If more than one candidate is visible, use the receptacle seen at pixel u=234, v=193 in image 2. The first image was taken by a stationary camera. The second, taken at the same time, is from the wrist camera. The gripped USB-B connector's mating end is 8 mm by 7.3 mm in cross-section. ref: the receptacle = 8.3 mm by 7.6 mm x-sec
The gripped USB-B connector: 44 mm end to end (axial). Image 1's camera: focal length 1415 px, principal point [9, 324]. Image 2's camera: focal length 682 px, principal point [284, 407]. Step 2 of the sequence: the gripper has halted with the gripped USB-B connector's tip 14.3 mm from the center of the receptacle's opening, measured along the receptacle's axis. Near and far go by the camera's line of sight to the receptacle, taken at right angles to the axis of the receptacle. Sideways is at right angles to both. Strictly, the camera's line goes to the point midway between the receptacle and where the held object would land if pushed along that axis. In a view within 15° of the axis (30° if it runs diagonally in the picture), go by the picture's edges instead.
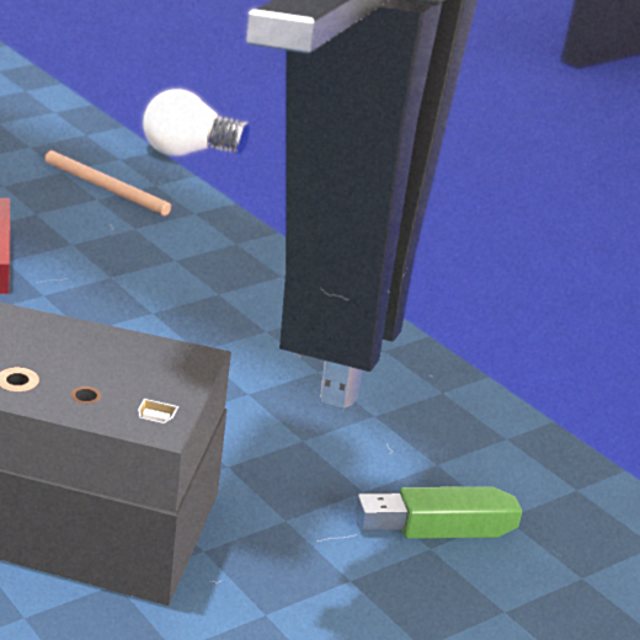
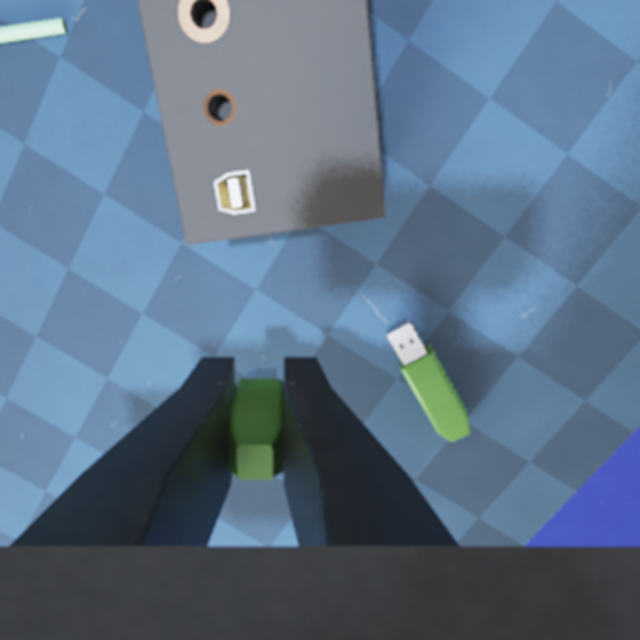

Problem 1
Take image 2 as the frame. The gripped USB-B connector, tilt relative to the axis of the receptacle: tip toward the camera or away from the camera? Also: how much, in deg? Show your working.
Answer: If it were straight, the gripped USB-B connector would be seen about 23° from end-on
It's seen about 19° from end-on
Its rear end leans 23 - 19 = 4° toward the camera, so its tip points away from the camera
Answer: away, 4°

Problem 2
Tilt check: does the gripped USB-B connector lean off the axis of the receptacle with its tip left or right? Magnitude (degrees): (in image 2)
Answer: left, 3°

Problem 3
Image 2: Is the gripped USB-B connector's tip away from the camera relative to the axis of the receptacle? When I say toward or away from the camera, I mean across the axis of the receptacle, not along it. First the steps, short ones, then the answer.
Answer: Image 2: tip at [262, 383], receptacle at [234, 193]
Image 1: tip at [337, 399], receptacle at [156, 411]
Let g be the gap along the axis, d the offset away from image 2's camera, and s the offset to the right in image 2
s ≈ 28.8 mm
In image 2 it looks 19.6 mm out along the axis: 0.2 g + 0.88 d - 0.42 s = 19.6
In image 1 it looks 6.4 mm out along the axis: 0.82 g - 0.46 d + 0.34 s = 6.4
Solving: g = 14.3 mm, d = 32.8 mm
Answer: yes

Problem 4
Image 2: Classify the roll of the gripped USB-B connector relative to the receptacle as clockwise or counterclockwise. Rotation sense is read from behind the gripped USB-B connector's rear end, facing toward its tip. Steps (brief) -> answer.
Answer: Across its tip, its midline runs from [247, 383] to [277, 383]
Matched to the receptacle, that would run from [247, 385] to [276, 381]
So it's rolled about 8° clockwise
Answer: clockwise
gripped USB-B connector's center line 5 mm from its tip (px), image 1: [339, 381]
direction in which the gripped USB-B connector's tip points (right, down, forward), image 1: [-0.02, 0.90, 0.44]
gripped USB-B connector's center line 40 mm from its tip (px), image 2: [255, 453]
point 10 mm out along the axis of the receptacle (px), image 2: [227, 198]
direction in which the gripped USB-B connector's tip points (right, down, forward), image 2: [0.00, -0.36, 0.93]
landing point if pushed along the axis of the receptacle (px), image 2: [268, 363]
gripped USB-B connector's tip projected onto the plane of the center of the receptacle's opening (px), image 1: [329, 447]
